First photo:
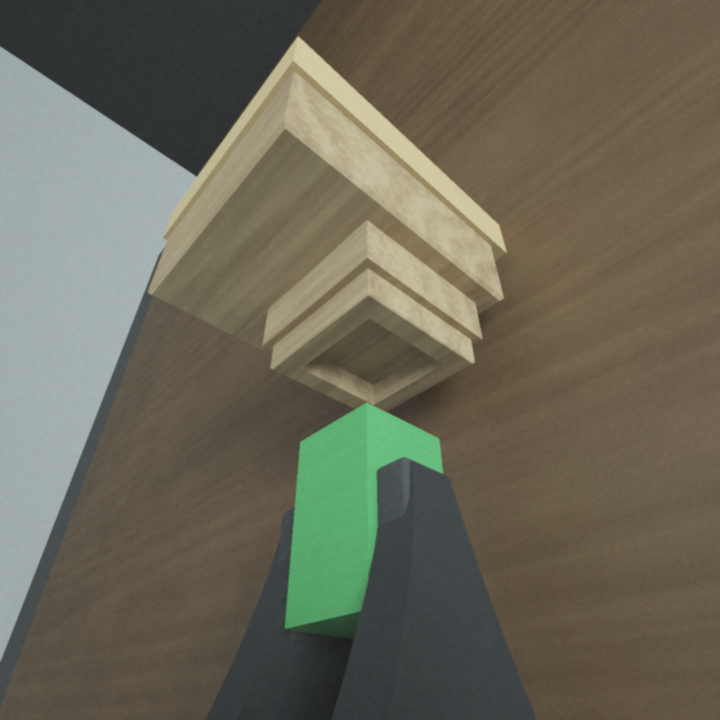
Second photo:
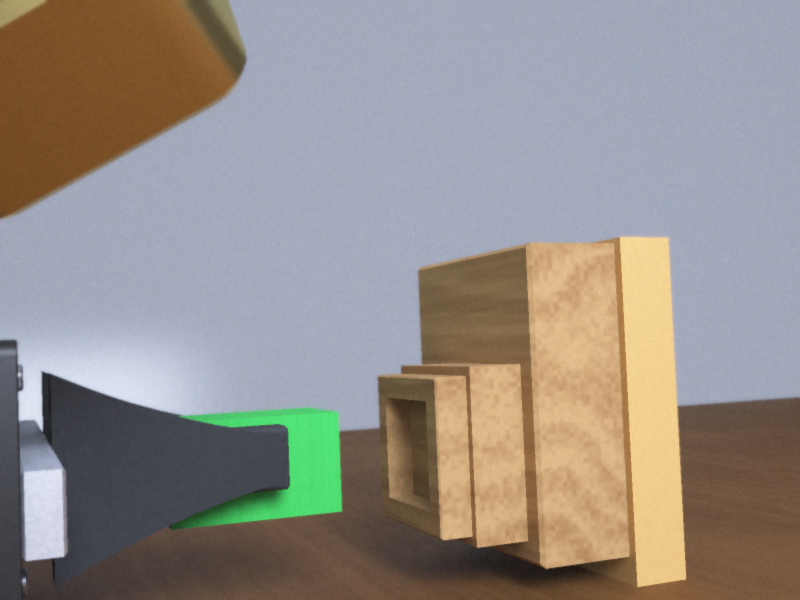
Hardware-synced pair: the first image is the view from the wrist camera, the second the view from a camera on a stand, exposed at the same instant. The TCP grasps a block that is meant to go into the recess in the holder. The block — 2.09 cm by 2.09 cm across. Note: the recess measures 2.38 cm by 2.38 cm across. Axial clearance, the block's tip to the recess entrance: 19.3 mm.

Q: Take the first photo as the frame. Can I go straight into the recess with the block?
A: Yes. It's lined up and straight, so guide it straight in.
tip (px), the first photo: (369, 440)
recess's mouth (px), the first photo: (371, 366)
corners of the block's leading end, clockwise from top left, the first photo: (300, 441), (366, 402), (438, 438), (371, 470)
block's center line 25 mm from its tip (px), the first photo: (370, 563)
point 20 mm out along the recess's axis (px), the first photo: (373, 442)
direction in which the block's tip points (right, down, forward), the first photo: [0.00, -0.78, 0.62]
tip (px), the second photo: (324, 456)
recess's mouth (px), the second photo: (406, 451)
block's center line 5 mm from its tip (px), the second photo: (303, 458)
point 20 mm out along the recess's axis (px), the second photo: (323, 458)
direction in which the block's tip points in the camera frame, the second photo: [0.92, -0.02, 0.38]
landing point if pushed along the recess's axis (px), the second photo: (405, 450)
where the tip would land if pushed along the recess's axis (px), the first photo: (368, 367)
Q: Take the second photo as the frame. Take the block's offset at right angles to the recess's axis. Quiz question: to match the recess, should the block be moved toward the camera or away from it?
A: Toward it
